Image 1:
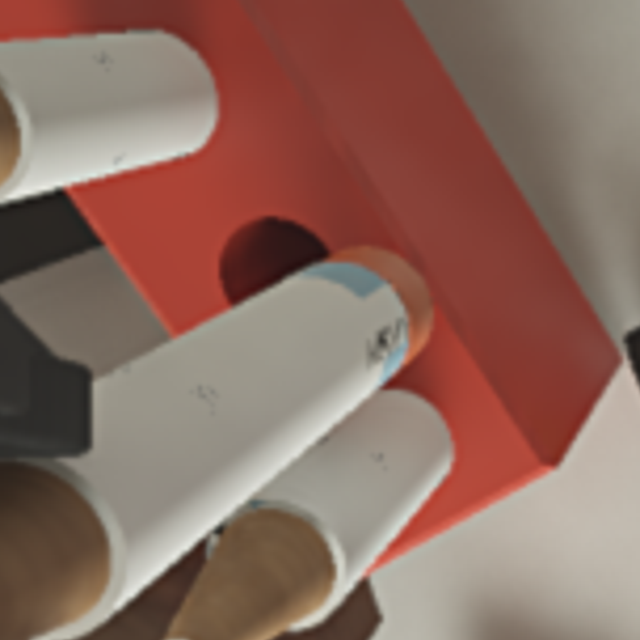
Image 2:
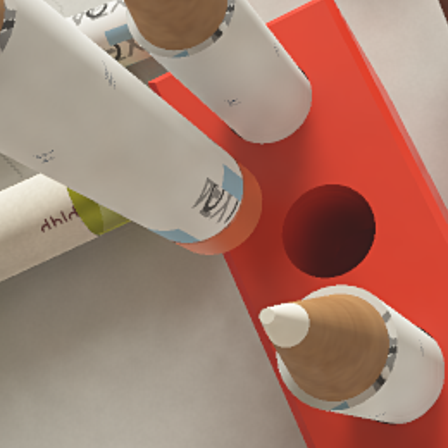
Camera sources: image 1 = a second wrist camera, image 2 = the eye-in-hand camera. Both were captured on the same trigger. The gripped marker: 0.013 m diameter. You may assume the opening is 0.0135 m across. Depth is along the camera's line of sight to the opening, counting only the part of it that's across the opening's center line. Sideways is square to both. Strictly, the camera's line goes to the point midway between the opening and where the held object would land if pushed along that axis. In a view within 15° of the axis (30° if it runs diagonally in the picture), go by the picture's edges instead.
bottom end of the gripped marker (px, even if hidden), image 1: (374, 306)
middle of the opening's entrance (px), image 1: (279, 277)
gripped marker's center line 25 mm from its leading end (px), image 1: (295, 359)
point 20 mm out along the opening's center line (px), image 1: (210, 313)
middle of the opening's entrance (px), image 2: (328, 230)
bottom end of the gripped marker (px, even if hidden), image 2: (216, 208)
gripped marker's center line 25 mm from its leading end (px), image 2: (153, 166)
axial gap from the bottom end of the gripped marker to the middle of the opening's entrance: 9.9 mm
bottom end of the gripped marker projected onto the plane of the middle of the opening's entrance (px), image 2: (237, 221)
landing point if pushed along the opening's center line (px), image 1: (399, 289)
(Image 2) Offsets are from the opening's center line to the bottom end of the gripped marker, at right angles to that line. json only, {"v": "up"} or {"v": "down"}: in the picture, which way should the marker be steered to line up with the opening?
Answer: {"v": "down"}
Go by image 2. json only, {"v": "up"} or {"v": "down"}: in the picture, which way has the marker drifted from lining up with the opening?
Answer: {"v": "up"}
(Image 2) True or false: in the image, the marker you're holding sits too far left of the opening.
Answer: True
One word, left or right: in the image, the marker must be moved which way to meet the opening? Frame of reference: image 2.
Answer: right
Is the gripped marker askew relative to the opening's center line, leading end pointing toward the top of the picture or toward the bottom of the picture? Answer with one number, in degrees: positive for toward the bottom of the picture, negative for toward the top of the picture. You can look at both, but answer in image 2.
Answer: 0
